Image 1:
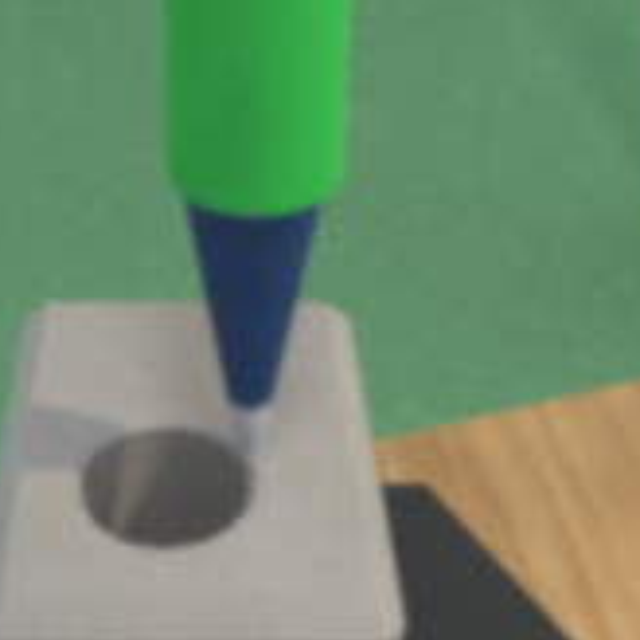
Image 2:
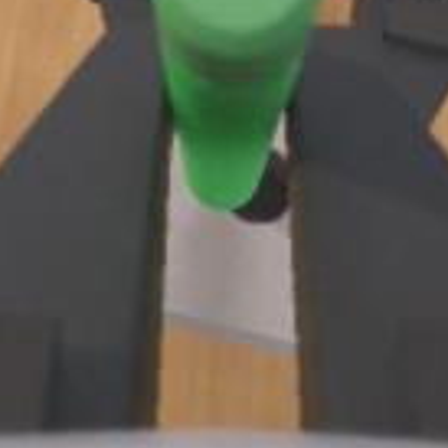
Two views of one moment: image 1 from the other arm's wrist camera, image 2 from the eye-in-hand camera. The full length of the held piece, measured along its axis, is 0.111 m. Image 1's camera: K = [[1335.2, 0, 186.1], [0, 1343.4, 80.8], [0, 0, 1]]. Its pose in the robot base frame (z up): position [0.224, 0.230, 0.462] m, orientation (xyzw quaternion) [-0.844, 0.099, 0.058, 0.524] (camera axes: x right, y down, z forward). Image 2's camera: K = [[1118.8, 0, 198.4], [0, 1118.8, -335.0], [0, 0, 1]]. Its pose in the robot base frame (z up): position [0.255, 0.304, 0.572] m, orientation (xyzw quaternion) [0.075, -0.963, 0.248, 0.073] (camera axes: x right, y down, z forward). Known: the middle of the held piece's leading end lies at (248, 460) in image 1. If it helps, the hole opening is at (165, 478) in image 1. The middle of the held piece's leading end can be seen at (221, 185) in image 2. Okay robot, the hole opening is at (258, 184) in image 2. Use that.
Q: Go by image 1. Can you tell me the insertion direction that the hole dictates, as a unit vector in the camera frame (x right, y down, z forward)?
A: [0.00, 0.90, 0.43]

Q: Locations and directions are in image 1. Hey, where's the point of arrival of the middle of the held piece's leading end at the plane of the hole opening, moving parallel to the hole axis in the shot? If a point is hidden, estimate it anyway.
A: (248, 462)

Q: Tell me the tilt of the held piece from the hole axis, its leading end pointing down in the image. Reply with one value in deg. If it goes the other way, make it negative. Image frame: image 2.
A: 1

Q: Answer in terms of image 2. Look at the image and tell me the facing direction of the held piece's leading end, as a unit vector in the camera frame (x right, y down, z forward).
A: [0.01, 0.51, 0.86]

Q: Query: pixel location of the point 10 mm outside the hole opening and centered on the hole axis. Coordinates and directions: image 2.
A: (260, 177)

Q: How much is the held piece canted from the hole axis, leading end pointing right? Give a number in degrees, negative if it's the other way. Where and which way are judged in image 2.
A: -1

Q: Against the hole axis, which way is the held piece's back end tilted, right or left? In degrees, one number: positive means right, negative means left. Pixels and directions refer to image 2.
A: 1

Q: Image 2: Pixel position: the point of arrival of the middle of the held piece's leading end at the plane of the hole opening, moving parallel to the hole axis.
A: (221, 185)

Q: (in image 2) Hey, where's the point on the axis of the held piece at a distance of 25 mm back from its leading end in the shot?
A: (223, 163)

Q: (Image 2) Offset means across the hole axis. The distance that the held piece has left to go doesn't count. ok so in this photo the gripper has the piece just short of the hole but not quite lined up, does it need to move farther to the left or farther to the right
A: farther to the right

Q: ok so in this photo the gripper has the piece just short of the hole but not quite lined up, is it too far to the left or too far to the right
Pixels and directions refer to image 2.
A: too far to the left

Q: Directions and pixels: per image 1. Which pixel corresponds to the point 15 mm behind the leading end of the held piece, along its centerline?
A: (252, 243)

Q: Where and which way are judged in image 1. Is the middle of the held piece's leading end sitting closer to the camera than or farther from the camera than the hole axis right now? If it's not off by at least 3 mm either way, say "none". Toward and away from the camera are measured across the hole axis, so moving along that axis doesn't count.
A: none

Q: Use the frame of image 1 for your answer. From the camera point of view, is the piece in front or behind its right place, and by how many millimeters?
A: Behind, 1 mm

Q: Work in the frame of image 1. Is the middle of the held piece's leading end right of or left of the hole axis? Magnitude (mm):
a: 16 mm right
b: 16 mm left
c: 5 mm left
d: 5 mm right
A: d

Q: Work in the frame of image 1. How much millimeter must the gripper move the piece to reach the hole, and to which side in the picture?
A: 5 mm to the left
